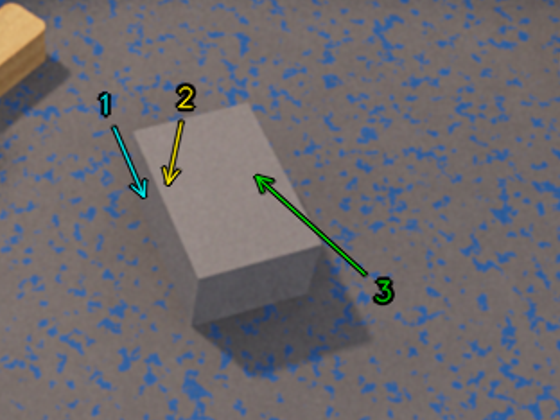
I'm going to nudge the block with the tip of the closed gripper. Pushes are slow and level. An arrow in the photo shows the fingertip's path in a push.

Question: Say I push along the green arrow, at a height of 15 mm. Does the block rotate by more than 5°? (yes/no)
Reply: yes
